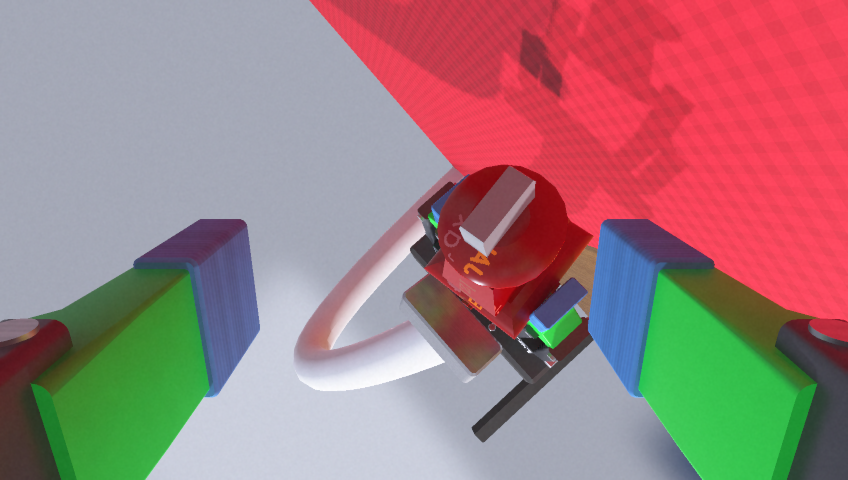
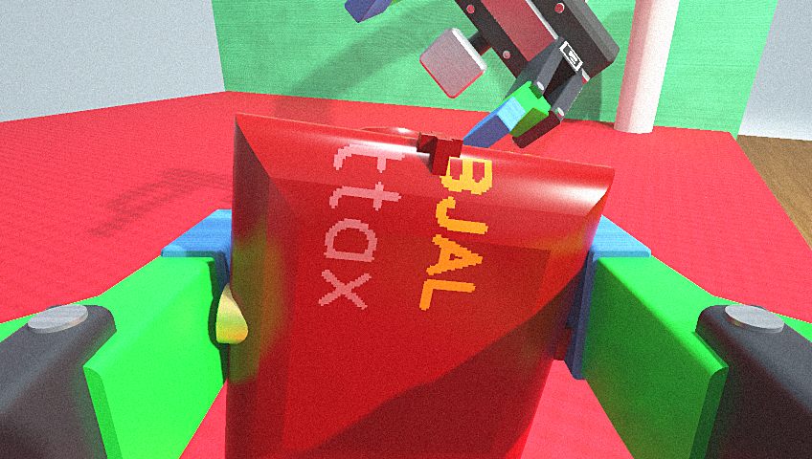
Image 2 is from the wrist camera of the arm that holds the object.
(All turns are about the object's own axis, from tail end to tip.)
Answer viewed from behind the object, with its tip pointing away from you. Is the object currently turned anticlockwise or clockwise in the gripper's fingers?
clockwise
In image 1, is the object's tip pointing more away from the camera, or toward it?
toward
